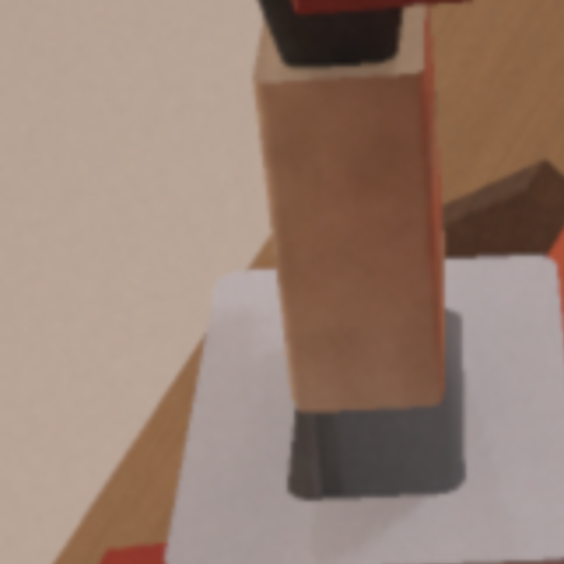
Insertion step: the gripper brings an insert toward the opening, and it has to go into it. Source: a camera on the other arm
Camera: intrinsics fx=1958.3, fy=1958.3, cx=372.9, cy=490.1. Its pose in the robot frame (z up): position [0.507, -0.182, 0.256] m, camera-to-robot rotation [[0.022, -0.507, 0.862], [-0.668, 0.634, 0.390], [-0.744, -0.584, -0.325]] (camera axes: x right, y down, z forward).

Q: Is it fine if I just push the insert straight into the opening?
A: Yes. It's lined up and straight, so push it straight in.

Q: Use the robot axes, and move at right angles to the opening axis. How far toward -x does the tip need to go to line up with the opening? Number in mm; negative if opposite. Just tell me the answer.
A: 0.0

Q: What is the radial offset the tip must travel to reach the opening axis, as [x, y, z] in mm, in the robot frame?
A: [0.0, 0.0, 0.0]

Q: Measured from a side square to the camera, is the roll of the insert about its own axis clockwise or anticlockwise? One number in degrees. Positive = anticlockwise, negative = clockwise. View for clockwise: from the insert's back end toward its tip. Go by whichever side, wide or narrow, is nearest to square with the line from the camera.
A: -4.2

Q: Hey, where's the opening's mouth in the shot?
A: (379, 398)

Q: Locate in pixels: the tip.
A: (373, 325)

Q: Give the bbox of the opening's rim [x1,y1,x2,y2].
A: [285, 307, 465, 501]

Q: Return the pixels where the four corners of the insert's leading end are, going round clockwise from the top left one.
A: (313, 255), (441, 248), (442, 405), (296, 412)

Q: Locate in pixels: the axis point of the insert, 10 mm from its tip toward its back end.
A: (354, 112)

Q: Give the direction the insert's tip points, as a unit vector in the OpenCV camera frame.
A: [0.08, 0.81, 0.58]

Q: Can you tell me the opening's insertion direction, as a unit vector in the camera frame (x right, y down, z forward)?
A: [0.08, 0.81, 0.58]

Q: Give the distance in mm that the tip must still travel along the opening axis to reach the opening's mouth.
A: 3.7 mm

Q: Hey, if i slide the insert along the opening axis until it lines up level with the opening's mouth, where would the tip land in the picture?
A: (379, 398)

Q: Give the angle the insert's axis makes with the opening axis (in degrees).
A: 0.0
